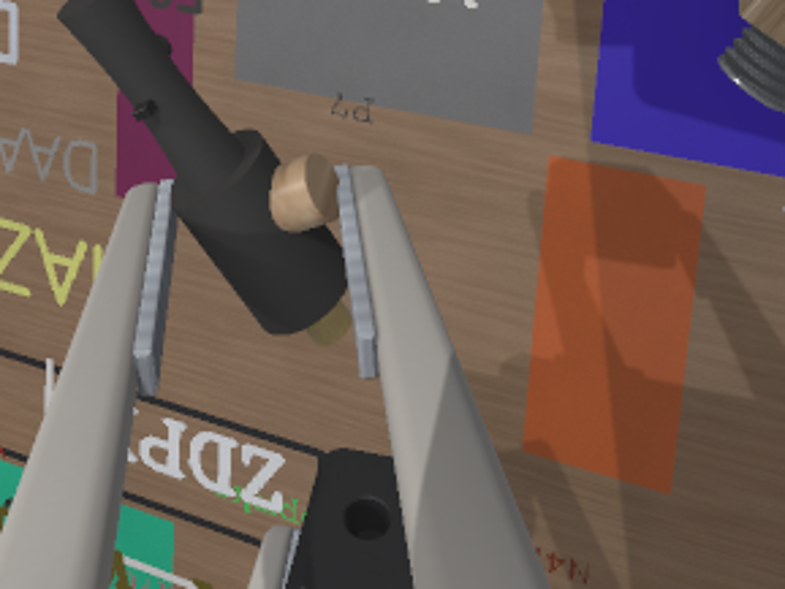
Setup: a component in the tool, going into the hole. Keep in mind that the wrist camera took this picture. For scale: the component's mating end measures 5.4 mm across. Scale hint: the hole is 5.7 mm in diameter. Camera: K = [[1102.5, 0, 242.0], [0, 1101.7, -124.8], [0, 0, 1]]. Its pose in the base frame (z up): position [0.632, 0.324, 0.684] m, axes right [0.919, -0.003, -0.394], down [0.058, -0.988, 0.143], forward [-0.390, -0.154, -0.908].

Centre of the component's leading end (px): (333, 328)
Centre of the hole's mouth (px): (367, 517)
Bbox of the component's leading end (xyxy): [313, 310, 352, 347]
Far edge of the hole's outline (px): (365, 497)
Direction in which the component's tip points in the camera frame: [0.55, 0.81, 0.22]
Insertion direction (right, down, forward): [0.10, 0.92, 0.38]
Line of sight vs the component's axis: 57°
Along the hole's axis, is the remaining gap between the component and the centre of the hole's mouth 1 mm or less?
No
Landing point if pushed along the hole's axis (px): (349, 501)
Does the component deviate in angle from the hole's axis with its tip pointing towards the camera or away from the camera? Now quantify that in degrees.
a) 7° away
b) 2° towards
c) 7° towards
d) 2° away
c
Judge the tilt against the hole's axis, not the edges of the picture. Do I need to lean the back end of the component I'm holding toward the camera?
Yes.
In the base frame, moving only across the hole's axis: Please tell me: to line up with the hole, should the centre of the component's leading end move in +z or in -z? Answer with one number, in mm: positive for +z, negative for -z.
1.5
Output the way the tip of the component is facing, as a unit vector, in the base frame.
[0.47, -0.83, -0.30]
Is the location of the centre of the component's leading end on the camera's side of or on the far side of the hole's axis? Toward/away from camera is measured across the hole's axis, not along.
Far side
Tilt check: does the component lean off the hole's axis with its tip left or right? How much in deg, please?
27° right
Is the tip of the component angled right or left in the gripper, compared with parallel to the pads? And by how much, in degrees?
27° right
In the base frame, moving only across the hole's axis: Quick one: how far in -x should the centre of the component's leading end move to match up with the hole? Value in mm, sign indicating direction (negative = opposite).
-2.8
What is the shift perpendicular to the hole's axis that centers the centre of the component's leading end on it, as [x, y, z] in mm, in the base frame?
[2.8, -0.4, 1.5]
